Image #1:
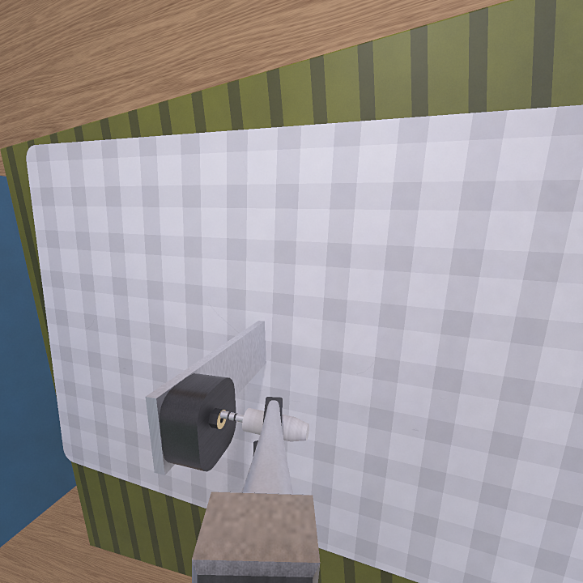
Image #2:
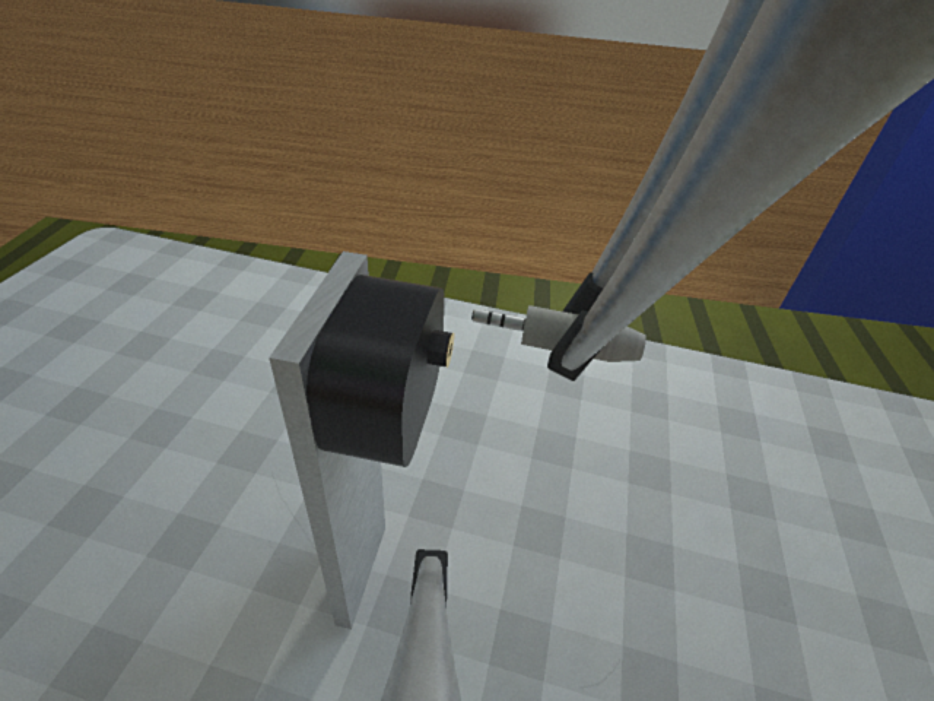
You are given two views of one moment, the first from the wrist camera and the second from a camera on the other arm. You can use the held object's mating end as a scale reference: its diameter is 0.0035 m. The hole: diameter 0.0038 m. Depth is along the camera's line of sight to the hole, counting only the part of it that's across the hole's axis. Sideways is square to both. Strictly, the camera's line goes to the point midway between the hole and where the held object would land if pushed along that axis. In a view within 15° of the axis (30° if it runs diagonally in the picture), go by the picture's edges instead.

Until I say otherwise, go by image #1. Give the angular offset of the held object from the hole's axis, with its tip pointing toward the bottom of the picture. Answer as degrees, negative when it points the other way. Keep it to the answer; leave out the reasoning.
-2
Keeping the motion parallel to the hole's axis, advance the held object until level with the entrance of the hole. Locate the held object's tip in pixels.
(214, 412)
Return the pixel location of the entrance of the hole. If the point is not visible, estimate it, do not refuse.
(221, 419)
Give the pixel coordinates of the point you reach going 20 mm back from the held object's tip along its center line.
(258, 421)
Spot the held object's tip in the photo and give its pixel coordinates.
(221, 414)
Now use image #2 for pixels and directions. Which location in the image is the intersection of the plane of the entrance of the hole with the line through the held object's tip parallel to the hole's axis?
(457, 312)
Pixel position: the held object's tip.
(472, 314)
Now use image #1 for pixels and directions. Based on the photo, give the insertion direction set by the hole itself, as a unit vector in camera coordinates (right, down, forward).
[-0.96, -0.03, 0.28]
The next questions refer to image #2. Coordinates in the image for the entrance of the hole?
(450, 349)
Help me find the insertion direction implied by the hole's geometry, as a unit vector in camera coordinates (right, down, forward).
[-0.98, -0.17, 0.10]
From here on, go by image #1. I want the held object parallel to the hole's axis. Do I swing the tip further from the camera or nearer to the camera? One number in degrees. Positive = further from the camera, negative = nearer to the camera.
1
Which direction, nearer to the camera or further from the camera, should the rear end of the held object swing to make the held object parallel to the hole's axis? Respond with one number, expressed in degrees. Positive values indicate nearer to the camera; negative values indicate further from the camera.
1
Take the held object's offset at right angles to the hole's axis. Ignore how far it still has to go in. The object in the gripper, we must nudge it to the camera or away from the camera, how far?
Away from the camera, 10.0 mm.
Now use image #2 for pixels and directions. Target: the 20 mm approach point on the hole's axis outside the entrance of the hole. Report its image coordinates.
(526, 363)
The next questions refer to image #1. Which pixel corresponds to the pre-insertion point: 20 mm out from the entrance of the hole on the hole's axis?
(256, 425)
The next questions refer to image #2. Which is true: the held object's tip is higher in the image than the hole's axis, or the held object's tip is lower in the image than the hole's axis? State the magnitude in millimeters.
Higher, 10.1 mm
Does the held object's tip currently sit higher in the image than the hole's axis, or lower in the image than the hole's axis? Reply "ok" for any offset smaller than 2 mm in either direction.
Higher
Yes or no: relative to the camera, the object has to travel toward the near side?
Yes
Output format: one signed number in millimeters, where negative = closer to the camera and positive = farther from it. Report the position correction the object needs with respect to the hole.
-1.7
